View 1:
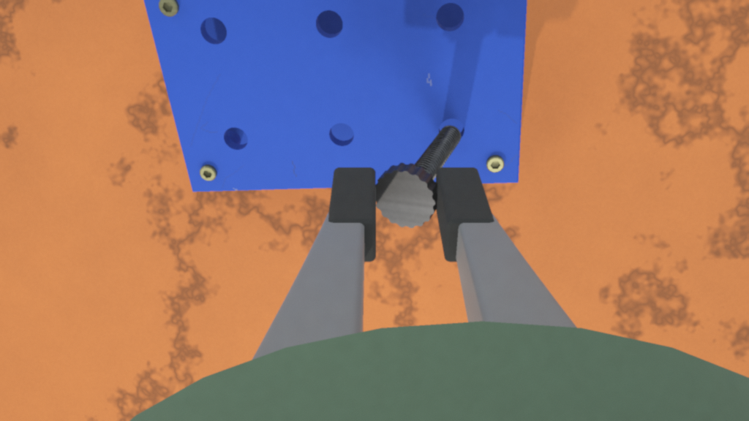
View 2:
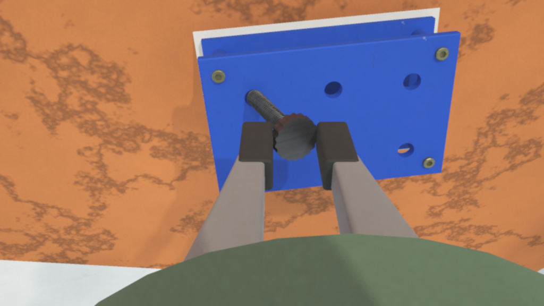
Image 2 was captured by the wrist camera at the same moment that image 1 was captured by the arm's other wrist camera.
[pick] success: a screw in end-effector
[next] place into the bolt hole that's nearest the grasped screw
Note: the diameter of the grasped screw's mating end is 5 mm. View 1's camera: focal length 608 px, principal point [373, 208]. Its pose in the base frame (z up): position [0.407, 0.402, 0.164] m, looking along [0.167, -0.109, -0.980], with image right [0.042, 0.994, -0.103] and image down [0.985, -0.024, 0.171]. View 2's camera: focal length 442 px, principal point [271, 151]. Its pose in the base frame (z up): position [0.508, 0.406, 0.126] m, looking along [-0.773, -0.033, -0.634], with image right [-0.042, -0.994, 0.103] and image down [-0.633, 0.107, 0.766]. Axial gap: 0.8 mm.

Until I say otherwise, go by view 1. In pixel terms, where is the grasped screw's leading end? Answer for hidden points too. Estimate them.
[450, 135]
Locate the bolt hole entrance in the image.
[451, 130]
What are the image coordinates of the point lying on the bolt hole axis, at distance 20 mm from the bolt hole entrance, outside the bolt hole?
[454, 171]
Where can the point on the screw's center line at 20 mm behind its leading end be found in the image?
[422, 174]
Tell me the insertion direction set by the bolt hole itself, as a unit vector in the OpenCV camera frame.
[0.08, -0.50, 0.86]
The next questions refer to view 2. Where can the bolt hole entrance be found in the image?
[253, 98]
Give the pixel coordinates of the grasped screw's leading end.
[254, 96]
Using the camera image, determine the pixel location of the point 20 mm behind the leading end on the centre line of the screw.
[280, 122]
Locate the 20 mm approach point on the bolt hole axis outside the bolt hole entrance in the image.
[257, 127]
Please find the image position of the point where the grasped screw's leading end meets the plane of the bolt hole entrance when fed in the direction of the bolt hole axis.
[254, 95]
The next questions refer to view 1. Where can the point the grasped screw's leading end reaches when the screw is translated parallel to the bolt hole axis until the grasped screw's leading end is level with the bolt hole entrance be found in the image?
[450, 133]
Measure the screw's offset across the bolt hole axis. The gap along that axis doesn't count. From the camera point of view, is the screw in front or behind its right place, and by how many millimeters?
Behind, 0.7 mm
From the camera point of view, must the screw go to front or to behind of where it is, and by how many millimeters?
To front, 0.7 mm
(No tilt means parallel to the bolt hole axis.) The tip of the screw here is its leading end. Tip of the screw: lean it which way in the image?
Left
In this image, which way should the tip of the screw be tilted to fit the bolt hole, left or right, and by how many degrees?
Left, 18 degrees
